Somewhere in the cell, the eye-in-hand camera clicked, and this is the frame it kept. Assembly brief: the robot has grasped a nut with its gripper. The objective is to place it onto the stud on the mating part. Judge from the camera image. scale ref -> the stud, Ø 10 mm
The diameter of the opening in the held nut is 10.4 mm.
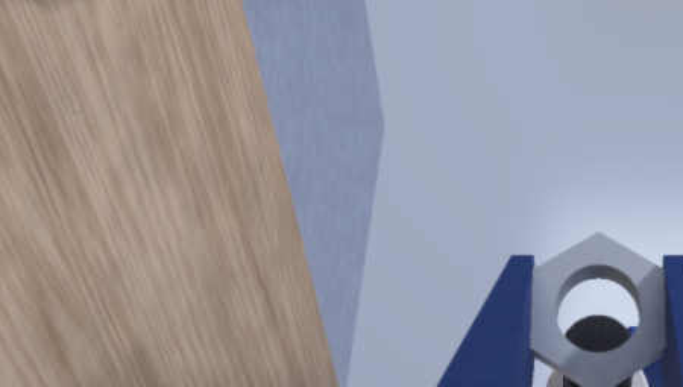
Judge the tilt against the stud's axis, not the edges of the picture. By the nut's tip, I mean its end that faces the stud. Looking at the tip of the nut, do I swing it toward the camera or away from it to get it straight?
Toward

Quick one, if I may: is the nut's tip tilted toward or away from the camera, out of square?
Away

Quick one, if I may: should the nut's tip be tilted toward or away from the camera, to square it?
Toward
